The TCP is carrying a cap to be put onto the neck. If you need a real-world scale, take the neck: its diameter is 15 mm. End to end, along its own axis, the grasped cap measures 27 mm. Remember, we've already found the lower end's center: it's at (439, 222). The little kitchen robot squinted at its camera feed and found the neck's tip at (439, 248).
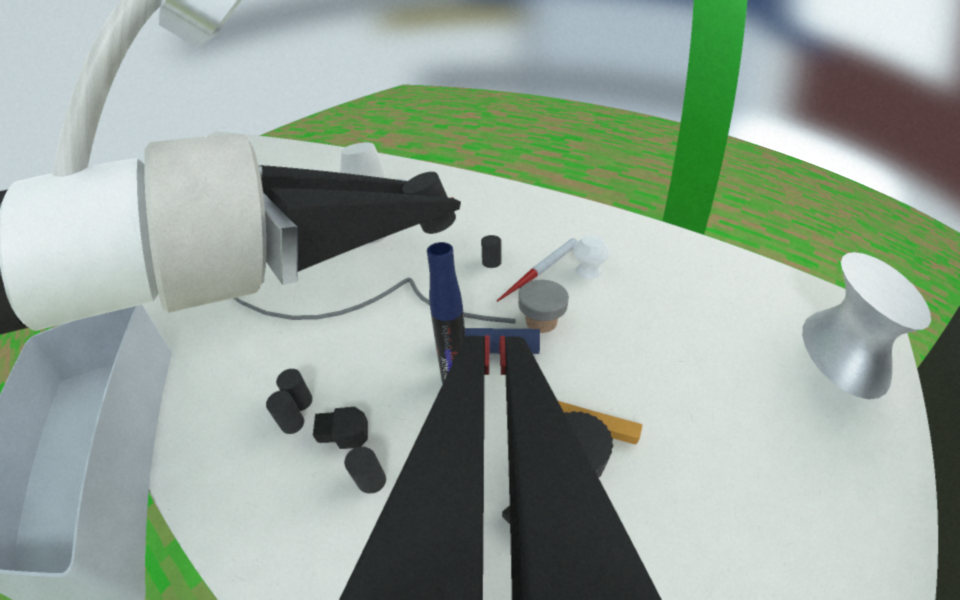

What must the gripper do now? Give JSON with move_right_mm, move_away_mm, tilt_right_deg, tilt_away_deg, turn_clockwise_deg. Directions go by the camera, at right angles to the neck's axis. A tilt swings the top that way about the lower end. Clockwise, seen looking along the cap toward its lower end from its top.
{"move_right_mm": -1.2, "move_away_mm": -2.2, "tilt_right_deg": 17, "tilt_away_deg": 3, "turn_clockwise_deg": 0}
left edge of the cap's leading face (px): (422, 228)
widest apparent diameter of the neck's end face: 27 px
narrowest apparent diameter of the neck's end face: 14 px
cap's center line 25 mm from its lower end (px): (421, 184)
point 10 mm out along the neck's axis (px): (438, 233)
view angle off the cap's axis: 60 degrees
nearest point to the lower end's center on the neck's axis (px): (437, 224)
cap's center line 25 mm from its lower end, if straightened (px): (435, 180)
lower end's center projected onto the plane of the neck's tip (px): (441, 246)
